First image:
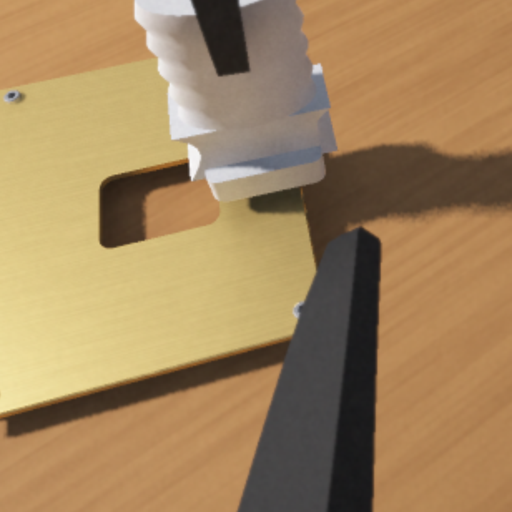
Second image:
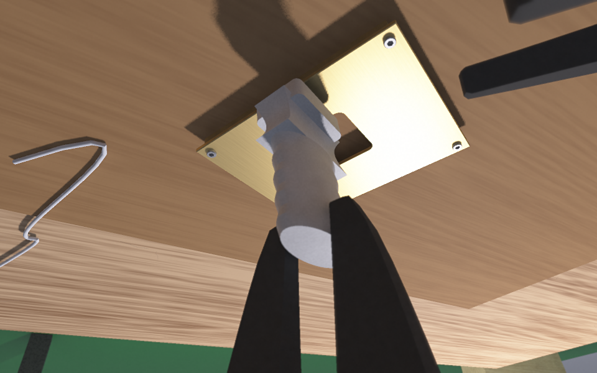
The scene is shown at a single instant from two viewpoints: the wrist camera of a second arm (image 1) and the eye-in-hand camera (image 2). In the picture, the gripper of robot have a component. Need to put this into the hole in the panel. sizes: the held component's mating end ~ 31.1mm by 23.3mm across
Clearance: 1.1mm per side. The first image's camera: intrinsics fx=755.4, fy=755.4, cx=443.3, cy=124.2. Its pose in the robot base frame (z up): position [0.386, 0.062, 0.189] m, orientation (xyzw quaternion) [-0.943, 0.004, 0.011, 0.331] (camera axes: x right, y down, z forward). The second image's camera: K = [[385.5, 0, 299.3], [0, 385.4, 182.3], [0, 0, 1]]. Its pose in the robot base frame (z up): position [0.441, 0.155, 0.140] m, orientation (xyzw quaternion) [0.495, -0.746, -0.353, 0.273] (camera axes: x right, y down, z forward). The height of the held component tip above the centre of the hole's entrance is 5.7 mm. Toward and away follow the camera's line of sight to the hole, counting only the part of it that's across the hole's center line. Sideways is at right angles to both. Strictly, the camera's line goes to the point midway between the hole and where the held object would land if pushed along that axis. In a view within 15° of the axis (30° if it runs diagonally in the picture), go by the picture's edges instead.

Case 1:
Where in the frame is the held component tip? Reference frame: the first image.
(267,159)

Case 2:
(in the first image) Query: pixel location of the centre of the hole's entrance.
(158,199)

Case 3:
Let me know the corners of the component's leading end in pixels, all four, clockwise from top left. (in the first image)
(211,139), (311,119), (325,180), (219,203)

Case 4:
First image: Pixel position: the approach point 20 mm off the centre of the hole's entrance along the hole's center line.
(134,158)

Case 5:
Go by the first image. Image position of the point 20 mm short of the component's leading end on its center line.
(254,119)

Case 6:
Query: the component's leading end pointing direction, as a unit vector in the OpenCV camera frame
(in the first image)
[-0.02, 0.58, 0.82]

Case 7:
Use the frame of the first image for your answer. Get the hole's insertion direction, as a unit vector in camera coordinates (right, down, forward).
[0.02, 0.63, 0.78]

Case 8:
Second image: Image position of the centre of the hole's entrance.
(337,141)

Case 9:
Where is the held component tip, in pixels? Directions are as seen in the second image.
(297,112)

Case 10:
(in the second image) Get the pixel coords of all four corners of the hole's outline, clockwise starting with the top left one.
(297,135), (341,109), (375,147), (334,167)

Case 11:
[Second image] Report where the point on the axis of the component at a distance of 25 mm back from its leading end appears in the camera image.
(303,152)

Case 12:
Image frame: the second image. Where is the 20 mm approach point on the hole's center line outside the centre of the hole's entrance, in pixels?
(342,172)

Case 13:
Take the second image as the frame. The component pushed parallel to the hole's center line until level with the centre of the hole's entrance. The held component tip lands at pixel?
(297,103)

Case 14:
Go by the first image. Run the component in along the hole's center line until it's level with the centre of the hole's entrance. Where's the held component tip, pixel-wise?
(271,171)

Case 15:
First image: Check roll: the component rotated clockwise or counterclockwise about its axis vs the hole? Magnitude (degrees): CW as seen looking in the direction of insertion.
0.4 degrees clockwise

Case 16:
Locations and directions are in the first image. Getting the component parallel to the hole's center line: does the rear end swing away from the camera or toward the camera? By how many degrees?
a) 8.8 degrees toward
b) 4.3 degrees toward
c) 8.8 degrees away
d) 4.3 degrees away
d

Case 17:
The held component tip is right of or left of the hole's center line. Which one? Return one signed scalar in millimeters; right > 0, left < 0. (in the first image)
32

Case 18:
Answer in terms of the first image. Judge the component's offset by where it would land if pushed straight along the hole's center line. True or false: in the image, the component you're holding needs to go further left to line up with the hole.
True

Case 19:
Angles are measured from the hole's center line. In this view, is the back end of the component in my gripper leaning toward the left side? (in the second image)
No

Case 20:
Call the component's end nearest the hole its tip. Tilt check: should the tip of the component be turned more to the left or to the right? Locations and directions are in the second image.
right

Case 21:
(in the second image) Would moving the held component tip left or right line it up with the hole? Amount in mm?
17 mm right

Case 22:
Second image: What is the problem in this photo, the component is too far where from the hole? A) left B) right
A
